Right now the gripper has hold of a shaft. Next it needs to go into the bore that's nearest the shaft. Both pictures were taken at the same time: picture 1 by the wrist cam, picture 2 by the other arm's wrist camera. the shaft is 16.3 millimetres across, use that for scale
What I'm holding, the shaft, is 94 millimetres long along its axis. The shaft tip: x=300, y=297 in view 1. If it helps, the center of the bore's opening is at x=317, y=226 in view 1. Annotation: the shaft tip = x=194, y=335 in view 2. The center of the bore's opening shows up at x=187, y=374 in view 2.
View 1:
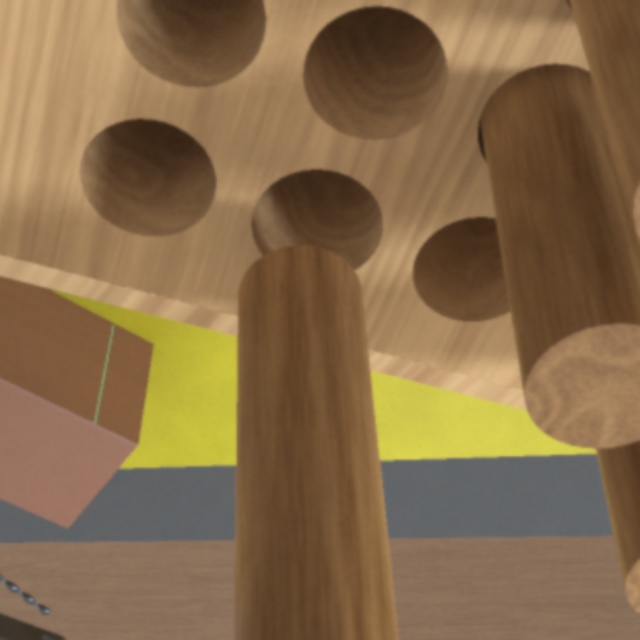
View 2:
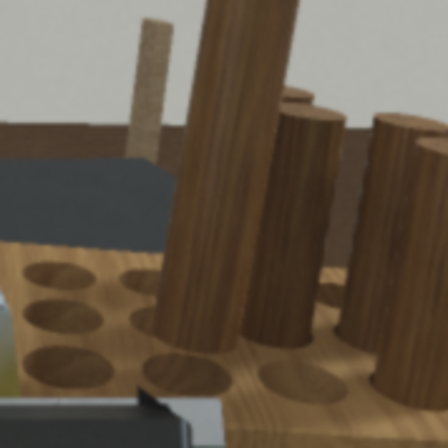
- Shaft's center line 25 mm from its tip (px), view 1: x=306, y=425
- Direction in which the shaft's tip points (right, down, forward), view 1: [-0.04, -0.69, 0.72]
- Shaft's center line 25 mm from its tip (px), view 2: x=216, y=207
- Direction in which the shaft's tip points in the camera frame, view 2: [-0.15, 0.98, 0.15]
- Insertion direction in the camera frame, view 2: [-0.12, 0.98, 0.19]
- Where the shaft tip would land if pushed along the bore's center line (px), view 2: x=187, y=385
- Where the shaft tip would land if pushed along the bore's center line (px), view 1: x=301, y=252
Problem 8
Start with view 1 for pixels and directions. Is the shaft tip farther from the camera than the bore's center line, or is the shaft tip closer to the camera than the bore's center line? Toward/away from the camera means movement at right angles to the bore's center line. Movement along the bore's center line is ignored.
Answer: Farther
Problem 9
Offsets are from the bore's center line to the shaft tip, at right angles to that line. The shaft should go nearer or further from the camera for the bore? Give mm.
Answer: Nearer, 4.1 mm.
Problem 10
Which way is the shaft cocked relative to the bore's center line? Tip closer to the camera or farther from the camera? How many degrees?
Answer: 1° farther
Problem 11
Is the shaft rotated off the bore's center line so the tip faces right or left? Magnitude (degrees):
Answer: 3° left
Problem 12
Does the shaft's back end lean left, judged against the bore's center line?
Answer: No
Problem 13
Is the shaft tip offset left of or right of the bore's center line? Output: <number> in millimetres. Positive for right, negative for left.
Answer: -2.0
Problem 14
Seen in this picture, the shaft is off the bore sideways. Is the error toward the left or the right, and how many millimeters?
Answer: Toward the left, 2.0 mm
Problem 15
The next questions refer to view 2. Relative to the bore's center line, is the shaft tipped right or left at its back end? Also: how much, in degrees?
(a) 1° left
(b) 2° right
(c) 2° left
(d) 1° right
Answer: b
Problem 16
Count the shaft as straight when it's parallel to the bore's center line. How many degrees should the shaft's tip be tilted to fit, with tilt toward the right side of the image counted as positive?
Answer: 2°
